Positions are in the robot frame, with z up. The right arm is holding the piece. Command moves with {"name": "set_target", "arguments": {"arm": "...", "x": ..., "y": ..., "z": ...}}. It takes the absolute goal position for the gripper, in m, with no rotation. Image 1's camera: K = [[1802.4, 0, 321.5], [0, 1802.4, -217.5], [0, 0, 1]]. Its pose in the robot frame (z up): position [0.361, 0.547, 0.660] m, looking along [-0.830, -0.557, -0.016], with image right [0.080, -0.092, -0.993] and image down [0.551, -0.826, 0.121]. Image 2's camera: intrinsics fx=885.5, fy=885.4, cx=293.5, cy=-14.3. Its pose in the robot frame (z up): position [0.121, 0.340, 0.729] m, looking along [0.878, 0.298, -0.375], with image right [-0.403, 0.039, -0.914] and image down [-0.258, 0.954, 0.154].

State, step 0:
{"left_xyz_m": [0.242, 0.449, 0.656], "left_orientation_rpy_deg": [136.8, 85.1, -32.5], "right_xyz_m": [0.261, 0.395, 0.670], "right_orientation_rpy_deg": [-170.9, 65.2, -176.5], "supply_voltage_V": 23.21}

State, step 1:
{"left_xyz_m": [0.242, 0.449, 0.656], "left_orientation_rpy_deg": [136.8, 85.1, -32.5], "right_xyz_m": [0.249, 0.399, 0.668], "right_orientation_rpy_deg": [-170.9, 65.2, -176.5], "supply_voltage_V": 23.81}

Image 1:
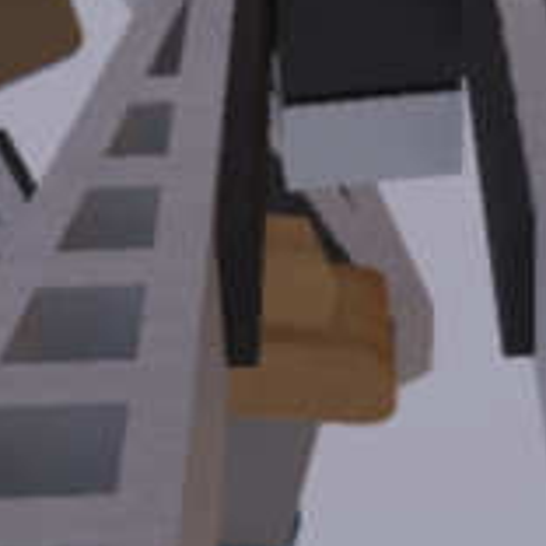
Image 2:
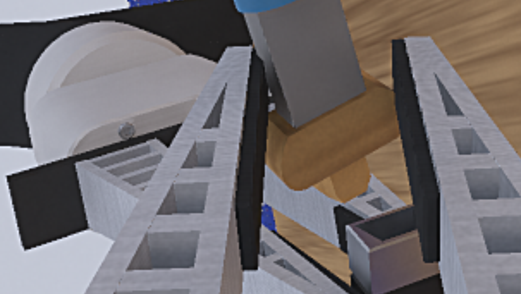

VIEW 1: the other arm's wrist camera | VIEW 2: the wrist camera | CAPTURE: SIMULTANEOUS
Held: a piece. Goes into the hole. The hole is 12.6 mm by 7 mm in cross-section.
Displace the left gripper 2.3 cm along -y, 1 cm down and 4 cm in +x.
{"name": "set_target", "arguments": {"arm": "left", "x": 0.282, "y": 0.426, "z": 0.646}}
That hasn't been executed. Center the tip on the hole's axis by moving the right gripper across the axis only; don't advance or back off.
{"name": "set_target", "arguments": {"arm": "right", "x": 0.248, "y": 0.398, "z": 0.660}}
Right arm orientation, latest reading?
[-170.9, 65.2, -176.5]
